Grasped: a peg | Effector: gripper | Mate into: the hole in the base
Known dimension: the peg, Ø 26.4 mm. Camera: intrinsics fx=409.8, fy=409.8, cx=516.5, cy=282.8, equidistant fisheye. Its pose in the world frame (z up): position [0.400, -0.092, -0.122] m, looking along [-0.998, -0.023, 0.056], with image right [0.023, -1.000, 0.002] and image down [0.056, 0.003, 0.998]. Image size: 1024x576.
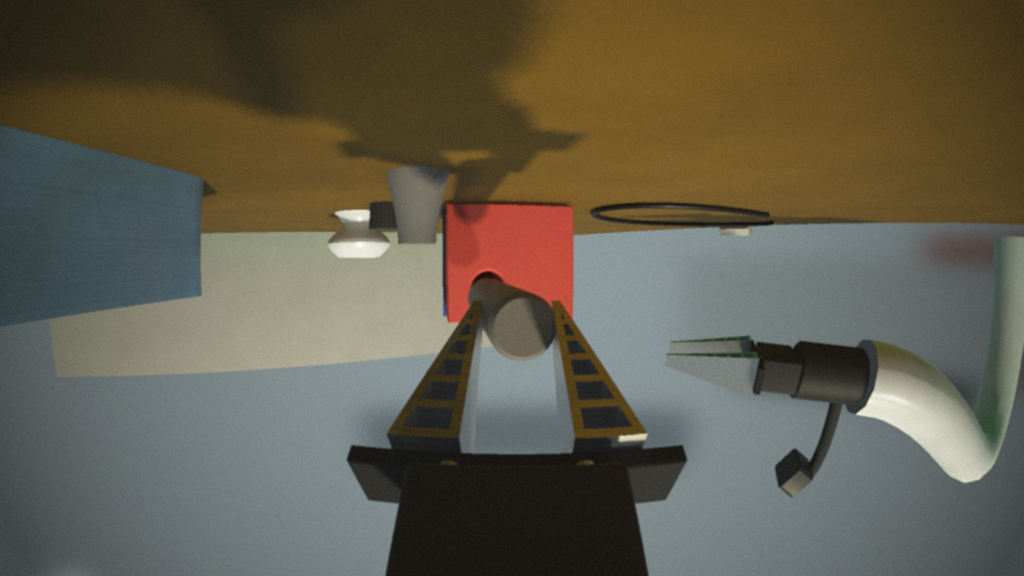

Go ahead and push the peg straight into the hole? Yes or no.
No. Move the peg 6.6 mm right and 3.1 mm up in the image. Then slide it straight in.

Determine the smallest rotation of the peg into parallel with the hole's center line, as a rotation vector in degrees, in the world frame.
[0, 0, -1]

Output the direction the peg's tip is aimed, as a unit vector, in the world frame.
[-0.99, 0.16, 0.00]

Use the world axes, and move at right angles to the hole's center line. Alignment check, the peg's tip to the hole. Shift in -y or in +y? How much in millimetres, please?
-y, 6.5 mm

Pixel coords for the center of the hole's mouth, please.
(488, 288)

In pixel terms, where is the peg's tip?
(487, 297)

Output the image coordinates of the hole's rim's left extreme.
(471, 288)

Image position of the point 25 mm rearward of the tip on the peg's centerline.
(491, 301)

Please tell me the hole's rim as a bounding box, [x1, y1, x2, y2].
[471, 271, 505, 305]

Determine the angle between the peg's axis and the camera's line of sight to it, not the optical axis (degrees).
8.2°

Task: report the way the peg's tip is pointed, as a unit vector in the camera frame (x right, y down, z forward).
[-0.18, -0.06, 0.98]

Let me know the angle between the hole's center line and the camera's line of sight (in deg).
8.2°

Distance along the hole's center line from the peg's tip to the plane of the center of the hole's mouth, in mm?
Unclear from nearly end-on: about 26 to 59 mm. A side view would help.

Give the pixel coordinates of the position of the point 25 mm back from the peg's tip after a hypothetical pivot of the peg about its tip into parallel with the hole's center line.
(492, 301)

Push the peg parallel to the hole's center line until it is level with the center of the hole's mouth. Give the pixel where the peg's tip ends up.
(480, 292)
